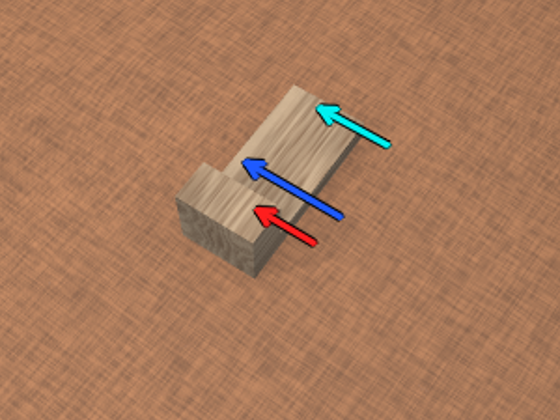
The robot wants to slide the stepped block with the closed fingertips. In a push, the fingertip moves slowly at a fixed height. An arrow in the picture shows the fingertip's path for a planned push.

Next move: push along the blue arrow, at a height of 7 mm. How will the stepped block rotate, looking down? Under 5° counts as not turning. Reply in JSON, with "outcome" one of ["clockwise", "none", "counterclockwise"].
{"outcome": "counterclockwise"}

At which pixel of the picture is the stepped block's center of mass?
(260, 189)

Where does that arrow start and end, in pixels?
From (340, 216) to (246, 162)
